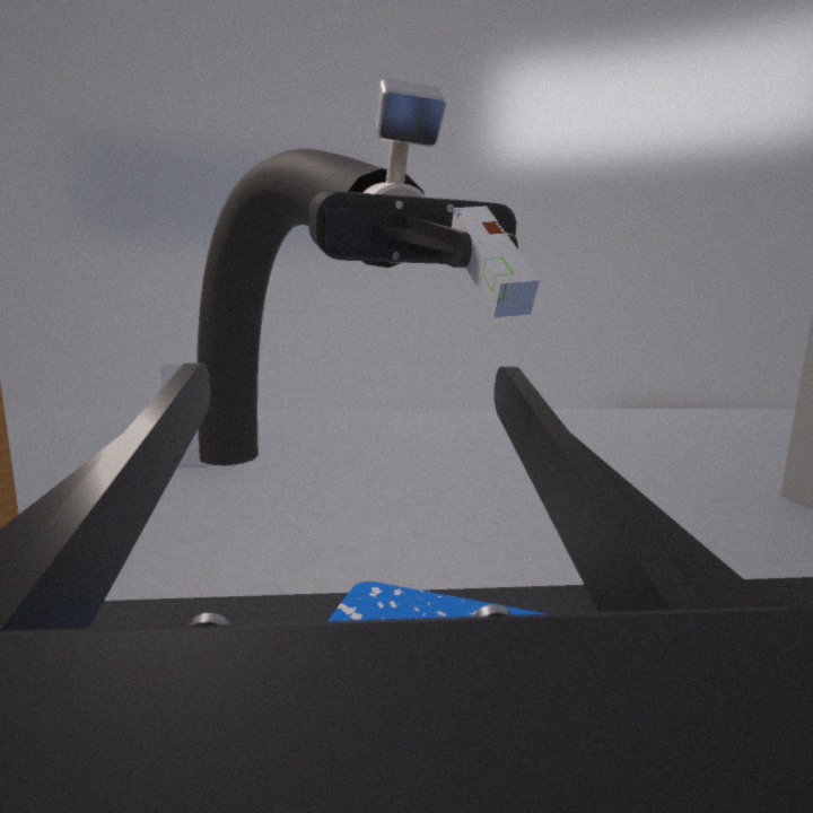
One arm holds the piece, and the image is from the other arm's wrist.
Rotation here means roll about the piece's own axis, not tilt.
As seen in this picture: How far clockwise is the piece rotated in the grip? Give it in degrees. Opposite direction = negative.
-7
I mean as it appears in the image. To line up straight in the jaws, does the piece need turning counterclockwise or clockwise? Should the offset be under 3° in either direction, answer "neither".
Clockwise
